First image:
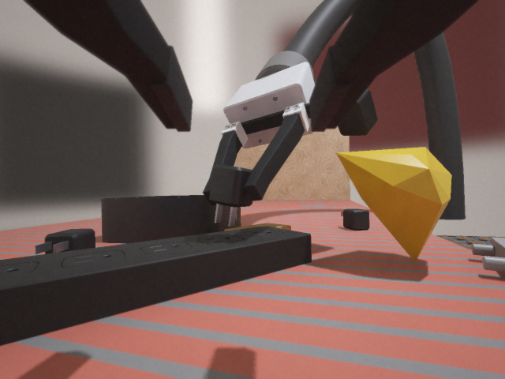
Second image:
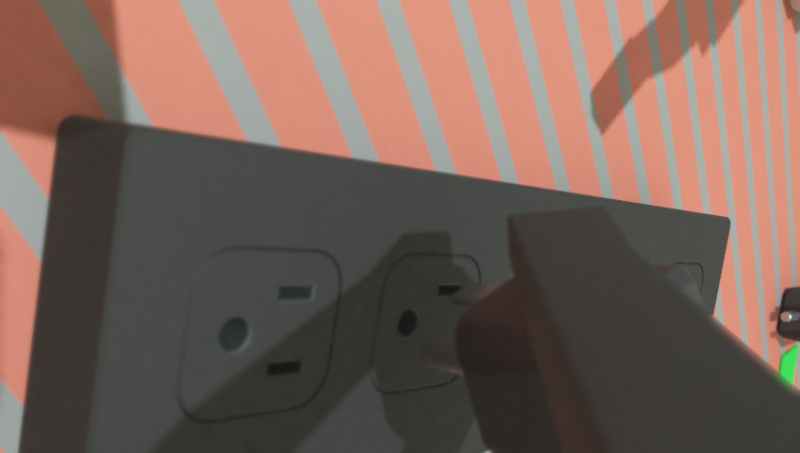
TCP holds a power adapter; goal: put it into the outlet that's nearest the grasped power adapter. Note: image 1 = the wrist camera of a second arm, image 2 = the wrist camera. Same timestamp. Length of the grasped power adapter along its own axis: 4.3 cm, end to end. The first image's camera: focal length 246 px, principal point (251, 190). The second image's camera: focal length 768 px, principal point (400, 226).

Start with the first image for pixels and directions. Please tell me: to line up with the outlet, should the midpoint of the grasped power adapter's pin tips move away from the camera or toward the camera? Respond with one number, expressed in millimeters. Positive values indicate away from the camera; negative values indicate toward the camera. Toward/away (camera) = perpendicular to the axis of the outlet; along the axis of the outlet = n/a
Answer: -3
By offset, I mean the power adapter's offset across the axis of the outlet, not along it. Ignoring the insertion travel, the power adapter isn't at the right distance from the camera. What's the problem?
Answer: It's too far from the camera.
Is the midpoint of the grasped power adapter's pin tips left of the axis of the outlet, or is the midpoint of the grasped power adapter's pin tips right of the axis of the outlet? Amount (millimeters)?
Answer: Right, 6 mm
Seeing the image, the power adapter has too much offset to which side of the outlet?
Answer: The right
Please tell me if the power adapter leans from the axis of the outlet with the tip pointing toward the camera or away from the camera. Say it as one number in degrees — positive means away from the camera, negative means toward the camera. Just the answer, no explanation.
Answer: 4
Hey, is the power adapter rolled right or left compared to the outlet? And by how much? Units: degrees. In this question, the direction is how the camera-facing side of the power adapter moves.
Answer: Right, 27 degrees
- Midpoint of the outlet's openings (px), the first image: (220, 239)
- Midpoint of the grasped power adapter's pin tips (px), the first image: (228, 224)
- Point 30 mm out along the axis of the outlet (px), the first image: (219, 199)
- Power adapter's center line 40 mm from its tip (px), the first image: (235, 171)
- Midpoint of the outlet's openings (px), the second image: (429, 322)
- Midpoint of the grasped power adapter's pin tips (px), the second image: (450, 336)
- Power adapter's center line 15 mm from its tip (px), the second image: (513, 349)
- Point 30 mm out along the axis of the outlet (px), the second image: (558, 366)
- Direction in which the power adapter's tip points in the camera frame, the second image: [-0.65, -0.04, 0.76]
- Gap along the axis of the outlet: 11 mm
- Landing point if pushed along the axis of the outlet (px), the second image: (407, 321)
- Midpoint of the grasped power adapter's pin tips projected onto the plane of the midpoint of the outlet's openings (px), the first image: (228, 238)
